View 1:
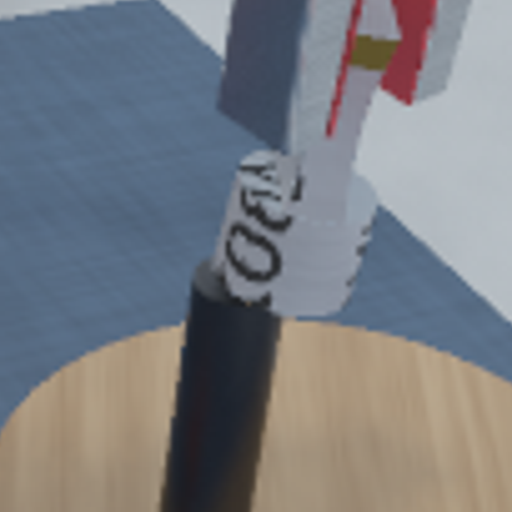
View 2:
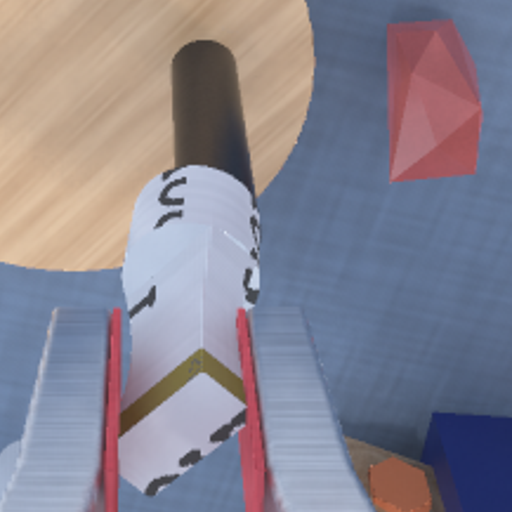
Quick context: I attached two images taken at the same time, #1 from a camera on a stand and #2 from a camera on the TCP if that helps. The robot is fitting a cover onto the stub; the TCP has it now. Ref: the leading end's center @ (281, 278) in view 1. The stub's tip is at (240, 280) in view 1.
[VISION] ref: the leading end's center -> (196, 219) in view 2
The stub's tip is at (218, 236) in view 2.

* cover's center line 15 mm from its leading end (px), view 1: (305, 195)
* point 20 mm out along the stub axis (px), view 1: (258, 169)
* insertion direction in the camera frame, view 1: [-0.18, 0.87, 0.46]
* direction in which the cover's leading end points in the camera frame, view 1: [-0.28, 0.87, 0.41]
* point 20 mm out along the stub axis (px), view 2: (226, 318)
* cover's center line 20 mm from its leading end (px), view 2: (189, 295)
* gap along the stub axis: 1.3 mm
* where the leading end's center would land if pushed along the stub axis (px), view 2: (196, 214)
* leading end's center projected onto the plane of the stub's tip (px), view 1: (280, 285)
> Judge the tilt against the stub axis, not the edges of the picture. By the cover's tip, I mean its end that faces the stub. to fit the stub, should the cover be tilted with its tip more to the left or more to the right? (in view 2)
left
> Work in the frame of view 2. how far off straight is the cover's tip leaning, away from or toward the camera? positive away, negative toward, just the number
+4°
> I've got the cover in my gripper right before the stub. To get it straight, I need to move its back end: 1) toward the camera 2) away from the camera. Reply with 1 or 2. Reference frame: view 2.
2
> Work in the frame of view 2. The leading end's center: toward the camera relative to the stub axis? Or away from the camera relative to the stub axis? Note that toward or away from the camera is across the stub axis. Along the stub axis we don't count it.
toward
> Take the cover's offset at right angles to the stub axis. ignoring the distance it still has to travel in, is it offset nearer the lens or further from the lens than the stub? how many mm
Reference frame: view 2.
nearer the lens, 4.9 mm
